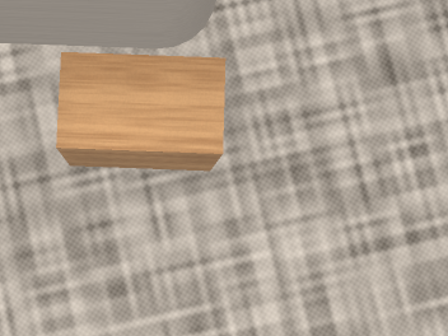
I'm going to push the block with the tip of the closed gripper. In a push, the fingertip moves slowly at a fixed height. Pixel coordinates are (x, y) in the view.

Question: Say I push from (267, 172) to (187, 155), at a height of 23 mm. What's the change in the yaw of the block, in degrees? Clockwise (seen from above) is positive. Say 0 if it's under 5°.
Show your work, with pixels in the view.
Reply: In the view, it goes mostly left.
The center of mass is at (141, 116).
The push's line passes below the center of mass.
Pushing left, below the center of mass, turns it clockwise.
Answer: 17
